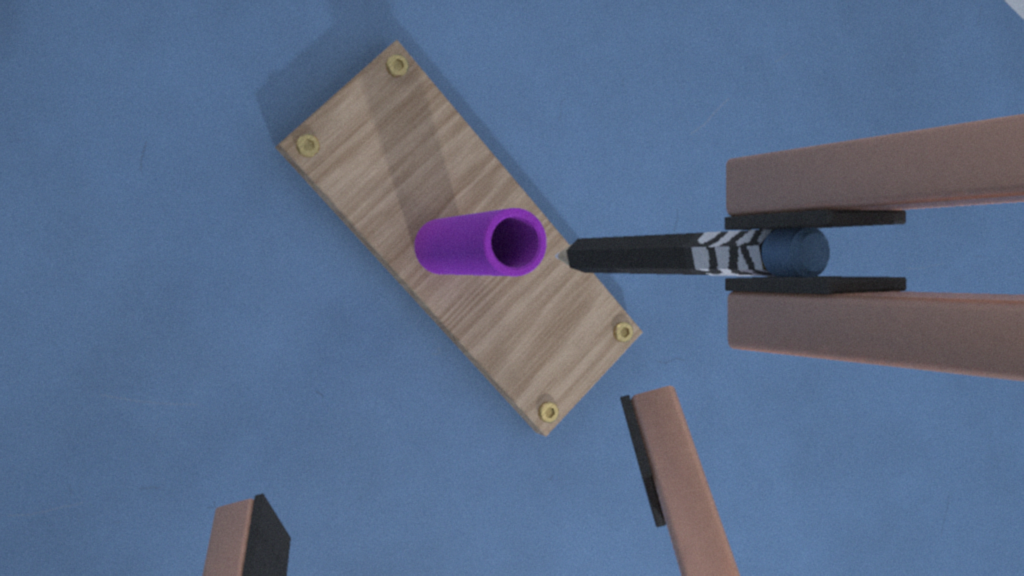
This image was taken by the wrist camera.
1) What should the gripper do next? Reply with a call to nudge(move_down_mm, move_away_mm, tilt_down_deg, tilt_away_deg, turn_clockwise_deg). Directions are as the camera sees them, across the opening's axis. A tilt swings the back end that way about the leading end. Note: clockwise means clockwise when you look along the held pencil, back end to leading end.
nudge(-3.7, -5.4, 0, -3, 0)
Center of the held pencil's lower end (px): [556, 256]
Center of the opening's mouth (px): [515, 242]
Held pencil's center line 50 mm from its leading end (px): [679, 254]
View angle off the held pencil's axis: 27°
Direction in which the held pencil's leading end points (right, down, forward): [-0.40, -0.03, 0.91]
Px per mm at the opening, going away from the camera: 3.9
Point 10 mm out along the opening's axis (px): [532, 241]

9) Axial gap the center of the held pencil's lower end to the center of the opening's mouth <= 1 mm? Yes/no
No
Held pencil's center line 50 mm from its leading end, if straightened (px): [668, 253]
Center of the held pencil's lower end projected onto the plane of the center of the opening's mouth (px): [537, 256]
